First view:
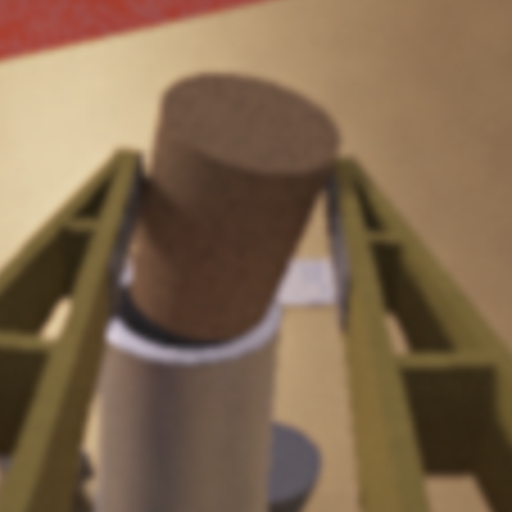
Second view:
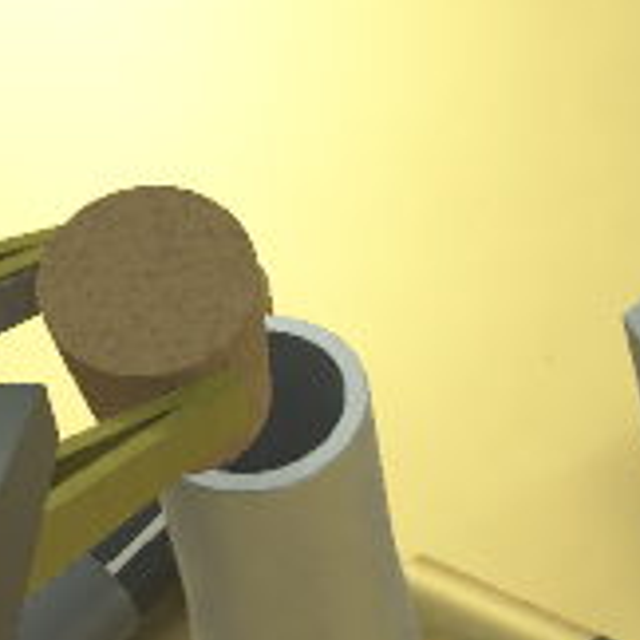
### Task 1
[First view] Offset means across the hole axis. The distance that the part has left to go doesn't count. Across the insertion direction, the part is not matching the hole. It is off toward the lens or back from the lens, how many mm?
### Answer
Toward the lens, 11 mm.
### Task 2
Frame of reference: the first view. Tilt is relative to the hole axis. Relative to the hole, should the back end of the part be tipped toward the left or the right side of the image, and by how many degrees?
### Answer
Toward the left side, 11 degrees
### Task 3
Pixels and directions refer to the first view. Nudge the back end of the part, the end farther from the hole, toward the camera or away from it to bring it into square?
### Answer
Away from it
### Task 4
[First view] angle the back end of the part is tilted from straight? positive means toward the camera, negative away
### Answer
+6°
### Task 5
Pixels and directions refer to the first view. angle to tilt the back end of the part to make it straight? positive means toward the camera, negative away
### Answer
-6°
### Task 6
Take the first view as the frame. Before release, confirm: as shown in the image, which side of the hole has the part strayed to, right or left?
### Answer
Right
